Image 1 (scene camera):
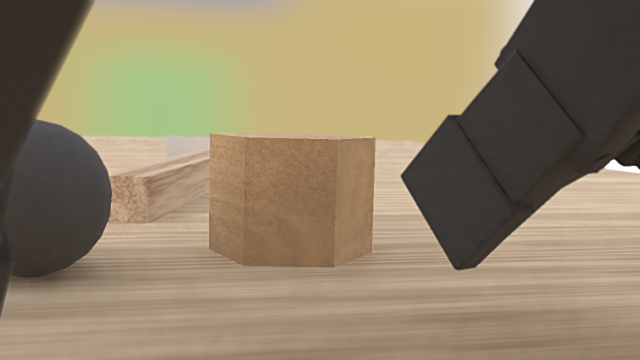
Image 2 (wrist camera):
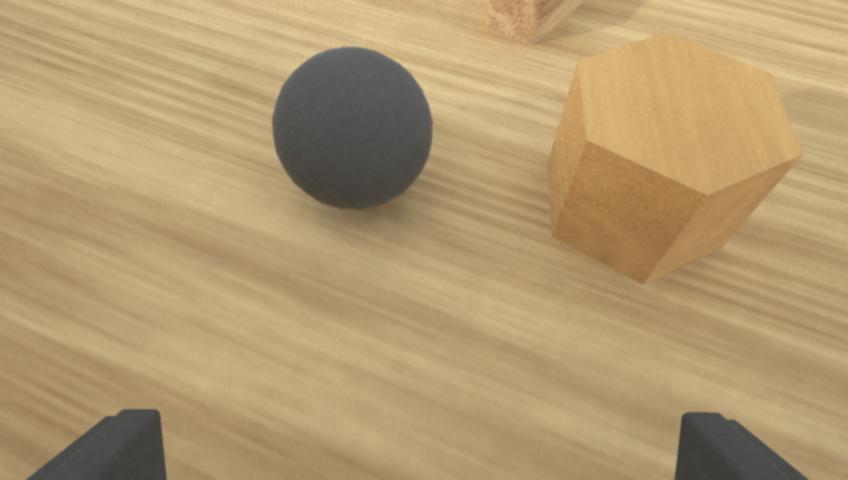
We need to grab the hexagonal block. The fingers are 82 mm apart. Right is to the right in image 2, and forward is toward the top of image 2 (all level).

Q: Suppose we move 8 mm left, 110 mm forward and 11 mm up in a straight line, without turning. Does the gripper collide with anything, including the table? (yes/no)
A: yes
